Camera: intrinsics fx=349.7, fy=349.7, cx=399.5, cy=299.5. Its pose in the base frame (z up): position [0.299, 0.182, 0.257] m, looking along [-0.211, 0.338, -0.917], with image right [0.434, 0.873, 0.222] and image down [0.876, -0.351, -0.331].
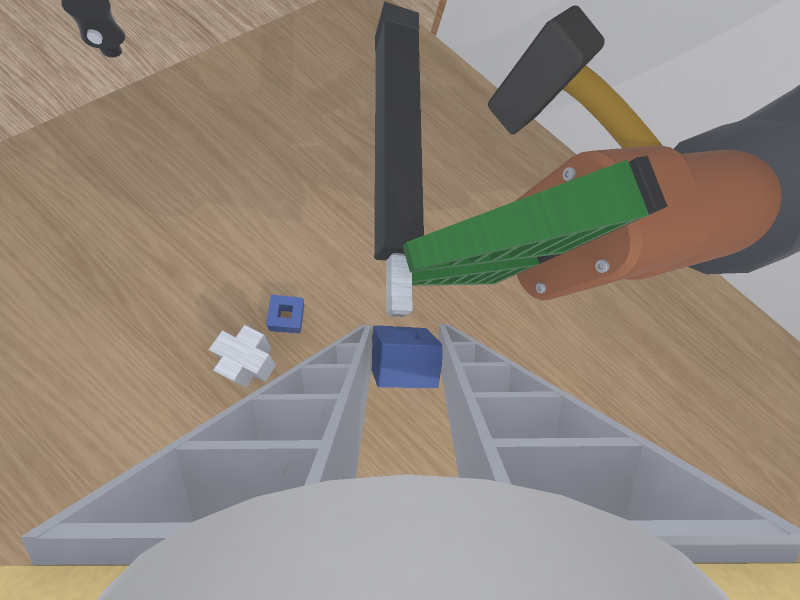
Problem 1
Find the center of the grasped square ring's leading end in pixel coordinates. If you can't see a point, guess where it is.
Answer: (407, 335)
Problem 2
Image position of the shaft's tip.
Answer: (398, 315)
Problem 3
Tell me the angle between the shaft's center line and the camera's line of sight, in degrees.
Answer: 80
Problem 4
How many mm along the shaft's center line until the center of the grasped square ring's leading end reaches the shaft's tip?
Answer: 7.1 mm
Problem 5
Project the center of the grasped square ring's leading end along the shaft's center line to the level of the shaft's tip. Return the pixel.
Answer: (406, 314)
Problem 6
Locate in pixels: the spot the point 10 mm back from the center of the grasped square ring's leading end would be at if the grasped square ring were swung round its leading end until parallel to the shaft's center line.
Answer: (407, 365)
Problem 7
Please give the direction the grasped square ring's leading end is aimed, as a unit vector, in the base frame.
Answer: [-0.76, 0.38, 0.52]
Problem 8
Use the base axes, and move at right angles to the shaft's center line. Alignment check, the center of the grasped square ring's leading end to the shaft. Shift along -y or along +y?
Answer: -y
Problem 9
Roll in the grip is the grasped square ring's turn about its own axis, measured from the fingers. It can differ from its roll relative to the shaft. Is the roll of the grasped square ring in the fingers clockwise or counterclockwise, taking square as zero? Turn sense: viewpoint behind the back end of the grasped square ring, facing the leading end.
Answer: clockwise
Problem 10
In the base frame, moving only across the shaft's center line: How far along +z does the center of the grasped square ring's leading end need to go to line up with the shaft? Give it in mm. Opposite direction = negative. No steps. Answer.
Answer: -3.0
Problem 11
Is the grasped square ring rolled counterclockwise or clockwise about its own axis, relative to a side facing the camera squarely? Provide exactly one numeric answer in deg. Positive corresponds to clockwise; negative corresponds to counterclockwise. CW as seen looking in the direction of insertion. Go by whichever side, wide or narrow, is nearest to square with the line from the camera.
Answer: 16
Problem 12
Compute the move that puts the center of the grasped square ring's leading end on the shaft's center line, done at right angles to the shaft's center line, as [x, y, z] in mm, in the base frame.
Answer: [-1.2, -1.7, -3.0]
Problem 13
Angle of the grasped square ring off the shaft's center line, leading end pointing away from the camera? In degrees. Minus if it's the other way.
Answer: -24
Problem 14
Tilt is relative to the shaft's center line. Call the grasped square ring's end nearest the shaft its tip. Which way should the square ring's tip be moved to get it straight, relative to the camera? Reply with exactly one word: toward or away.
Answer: away
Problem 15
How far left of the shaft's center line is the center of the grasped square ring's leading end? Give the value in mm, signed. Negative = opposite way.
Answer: -2.7
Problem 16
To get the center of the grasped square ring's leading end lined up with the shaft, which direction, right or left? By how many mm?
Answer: 2.7 mm left
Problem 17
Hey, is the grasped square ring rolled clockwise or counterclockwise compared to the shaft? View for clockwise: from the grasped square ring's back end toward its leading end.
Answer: counterclockwise
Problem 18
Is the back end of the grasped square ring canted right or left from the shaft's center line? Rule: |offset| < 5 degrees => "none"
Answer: left
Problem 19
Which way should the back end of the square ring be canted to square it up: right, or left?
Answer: It should be canted right.
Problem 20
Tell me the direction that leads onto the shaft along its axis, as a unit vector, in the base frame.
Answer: [-0.90, 0.41, 0.12]
